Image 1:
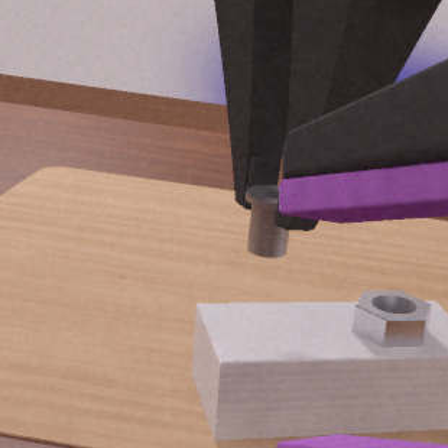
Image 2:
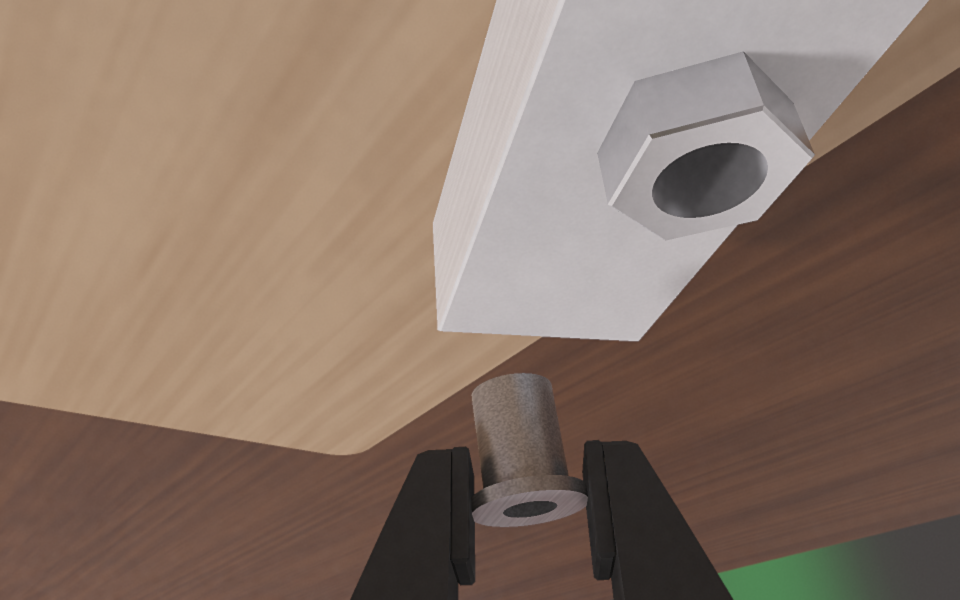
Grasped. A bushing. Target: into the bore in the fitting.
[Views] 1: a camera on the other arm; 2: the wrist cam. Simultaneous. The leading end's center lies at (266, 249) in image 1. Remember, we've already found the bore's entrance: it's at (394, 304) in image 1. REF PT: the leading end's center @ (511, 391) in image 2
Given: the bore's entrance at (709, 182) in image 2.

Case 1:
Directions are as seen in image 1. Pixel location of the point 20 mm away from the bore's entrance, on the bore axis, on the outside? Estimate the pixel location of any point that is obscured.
(403, 242)
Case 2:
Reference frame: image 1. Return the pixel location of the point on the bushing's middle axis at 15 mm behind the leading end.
(272, 203)
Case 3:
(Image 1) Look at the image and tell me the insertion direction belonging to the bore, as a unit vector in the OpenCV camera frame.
[-0.09, 0.91, 0.40]
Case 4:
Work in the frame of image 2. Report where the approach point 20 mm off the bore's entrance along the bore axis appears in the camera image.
(752, 325)
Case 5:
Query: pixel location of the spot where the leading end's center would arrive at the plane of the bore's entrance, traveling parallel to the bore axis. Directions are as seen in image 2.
(505, 325)
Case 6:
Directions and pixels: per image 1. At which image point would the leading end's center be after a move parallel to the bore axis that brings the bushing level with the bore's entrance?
(263, 284)
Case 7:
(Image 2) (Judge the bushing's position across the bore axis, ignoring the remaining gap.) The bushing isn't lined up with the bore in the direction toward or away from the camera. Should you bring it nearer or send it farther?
Nearer
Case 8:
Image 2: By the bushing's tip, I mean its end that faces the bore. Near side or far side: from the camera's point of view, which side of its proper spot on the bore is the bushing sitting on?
Far side
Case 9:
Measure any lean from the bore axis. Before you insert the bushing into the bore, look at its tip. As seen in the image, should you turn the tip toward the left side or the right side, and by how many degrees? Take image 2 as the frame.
The right side, 3 degrees
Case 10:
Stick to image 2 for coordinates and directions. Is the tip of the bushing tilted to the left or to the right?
The tip is tilted to the left.
